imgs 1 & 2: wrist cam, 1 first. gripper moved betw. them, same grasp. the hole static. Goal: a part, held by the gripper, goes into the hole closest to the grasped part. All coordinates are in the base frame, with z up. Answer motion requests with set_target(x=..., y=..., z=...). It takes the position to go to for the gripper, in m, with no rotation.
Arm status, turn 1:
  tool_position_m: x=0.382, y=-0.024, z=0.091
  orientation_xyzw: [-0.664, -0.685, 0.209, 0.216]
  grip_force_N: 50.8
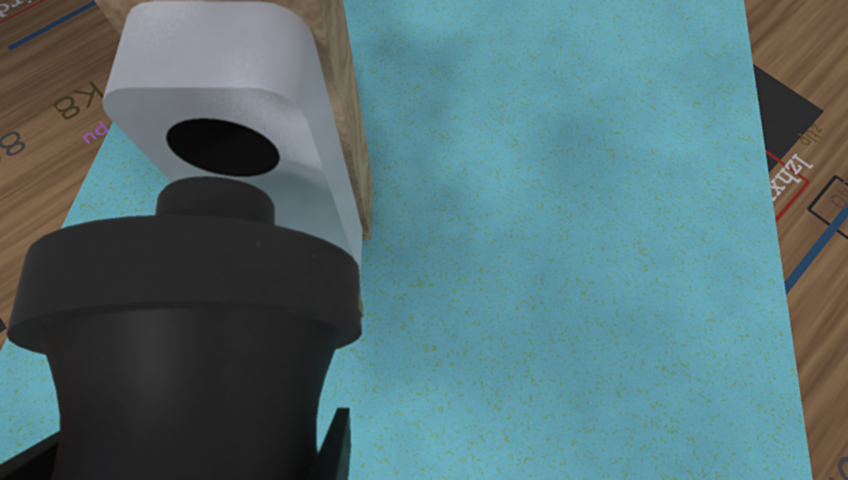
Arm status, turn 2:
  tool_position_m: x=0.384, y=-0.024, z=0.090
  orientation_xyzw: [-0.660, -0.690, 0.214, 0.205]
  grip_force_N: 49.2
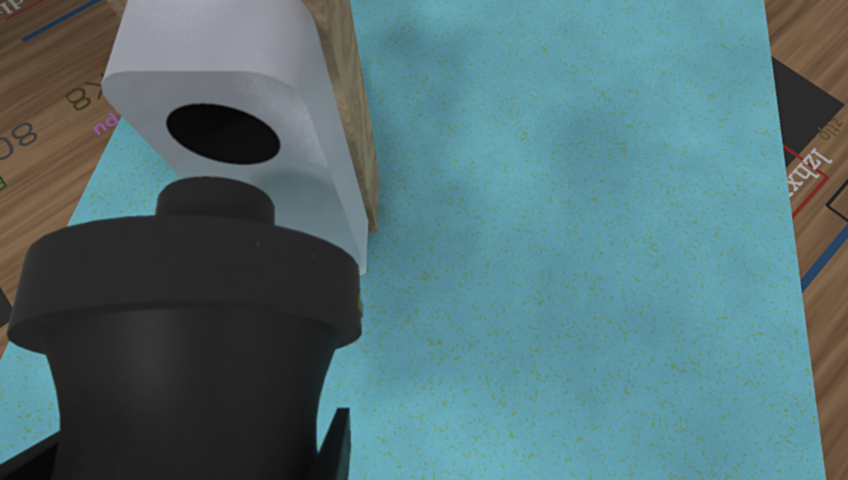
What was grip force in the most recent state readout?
49.2 N

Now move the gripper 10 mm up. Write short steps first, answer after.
Now at x=0.384, y=-0.024, z=0.090
Move by x=0.000, y=0.000, z=0.010
x: 0.384 + 0.000 = 0.384
y: -0.024 + 0.000 = -0.024
z: 0.090 + 0.010 = 0.100
=> set_target(x=0.384, y=-0.024, z=0.100)

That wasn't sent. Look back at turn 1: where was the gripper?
x=0.382, y=-0.024, z=0.091
